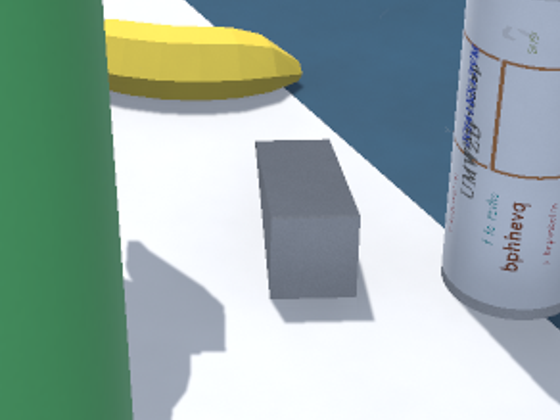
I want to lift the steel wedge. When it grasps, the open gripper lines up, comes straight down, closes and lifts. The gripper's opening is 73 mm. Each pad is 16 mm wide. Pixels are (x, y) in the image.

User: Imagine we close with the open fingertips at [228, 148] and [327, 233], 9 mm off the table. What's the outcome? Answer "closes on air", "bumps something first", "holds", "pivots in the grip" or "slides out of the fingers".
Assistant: bumps something first
